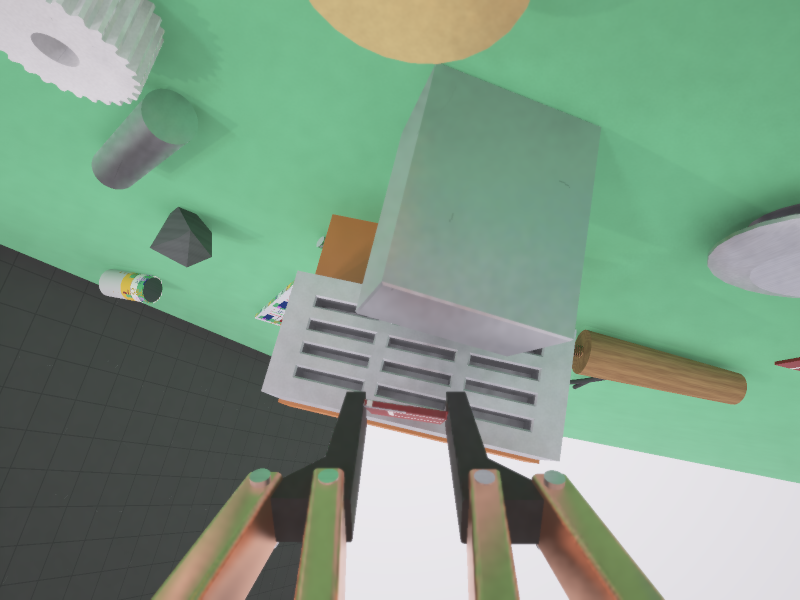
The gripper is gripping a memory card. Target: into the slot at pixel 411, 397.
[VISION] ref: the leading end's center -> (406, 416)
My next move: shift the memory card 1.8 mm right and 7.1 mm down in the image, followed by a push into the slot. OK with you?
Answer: Not yet. That move goes the wrong way. Turn the memory card 4.2° clockwise, as seen from its back end. Shift the memory card 1.8 mm right and 7.1 mm up in the image. Then slide it straight in.
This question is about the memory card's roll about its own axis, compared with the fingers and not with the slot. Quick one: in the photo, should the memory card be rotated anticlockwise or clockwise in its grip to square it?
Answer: It should be rotated anticlockwise in its grip.
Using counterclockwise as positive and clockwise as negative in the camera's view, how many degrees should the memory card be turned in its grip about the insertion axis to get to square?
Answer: +8.5°
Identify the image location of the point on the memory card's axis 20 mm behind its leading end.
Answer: (405, 411)
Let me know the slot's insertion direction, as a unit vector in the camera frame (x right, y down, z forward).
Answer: [0.03, 0.28, 0.96]
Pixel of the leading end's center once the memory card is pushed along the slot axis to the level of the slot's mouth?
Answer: (406, 417)
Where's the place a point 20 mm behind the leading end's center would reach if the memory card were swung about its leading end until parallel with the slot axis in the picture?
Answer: (406, 411)
